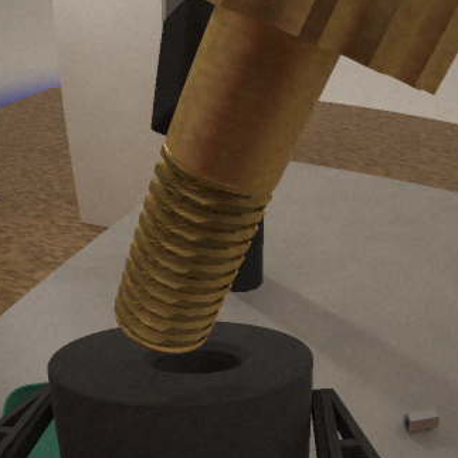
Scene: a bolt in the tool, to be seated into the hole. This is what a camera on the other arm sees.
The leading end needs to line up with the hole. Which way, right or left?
Right
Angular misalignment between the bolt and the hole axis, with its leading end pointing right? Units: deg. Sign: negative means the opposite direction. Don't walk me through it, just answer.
-18
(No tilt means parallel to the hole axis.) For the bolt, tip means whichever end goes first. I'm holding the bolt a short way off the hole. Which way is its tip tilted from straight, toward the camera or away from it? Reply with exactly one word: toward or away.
away
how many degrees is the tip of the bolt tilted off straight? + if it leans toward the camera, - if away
-28°
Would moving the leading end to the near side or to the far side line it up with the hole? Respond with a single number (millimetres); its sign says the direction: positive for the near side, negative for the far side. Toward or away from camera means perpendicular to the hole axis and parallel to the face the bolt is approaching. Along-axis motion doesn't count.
-14
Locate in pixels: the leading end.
(161,320)
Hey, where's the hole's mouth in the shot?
(196,355)
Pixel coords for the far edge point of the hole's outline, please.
(195,342)
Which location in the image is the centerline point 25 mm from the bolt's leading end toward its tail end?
(201,212)
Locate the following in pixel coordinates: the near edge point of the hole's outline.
(199,370)
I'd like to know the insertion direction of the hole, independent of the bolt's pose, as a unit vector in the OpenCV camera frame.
[-0.01, 0.97, 0.23]
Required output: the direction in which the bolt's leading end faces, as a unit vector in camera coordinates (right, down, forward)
[-0.38, 0.73, 0.57]
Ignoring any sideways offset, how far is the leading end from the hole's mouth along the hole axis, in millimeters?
12 mm
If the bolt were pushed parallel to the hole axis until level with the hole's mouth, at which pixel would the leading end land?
(164,377)
